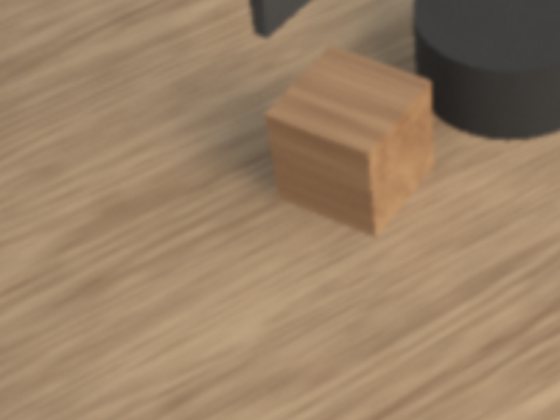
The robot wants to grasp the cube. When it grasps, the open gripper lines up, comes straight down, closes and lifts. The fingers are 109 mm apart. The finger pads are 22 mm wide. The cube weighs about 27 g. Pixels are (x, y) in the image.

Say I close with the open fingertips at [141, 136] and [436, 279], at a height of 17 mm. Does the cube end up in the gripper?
No
